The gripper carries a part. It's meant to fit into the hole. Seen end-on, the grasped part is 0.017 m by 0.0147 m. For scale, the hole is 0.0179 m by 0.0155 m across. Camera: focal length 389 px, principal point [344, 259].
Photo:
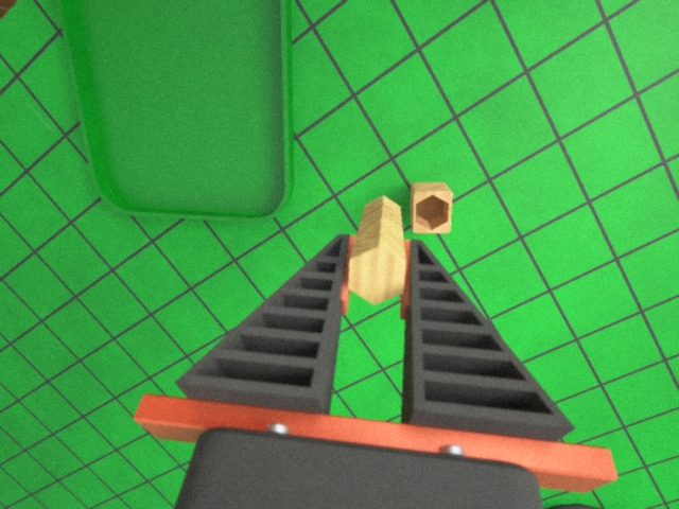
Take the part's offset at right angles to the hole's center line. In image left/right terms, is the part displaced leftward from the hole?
Yes
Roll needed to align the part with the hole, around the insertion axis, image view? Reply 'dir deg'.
ccw 5
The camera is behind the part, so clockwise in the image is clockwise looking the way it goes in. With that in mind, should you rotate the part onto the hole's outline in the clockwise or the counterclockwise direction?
Rotate it in the counterclockwise direction.
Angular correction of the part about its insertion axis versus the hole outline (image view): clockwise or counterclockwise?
counterclockwise
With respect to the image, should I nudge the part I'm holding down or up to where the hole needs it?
down
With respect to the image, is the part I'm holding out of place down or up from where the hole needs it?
up
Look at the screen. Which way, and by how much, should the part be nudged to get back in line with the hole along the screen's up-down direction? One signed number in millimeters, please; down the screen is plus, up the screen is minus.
+4 mm
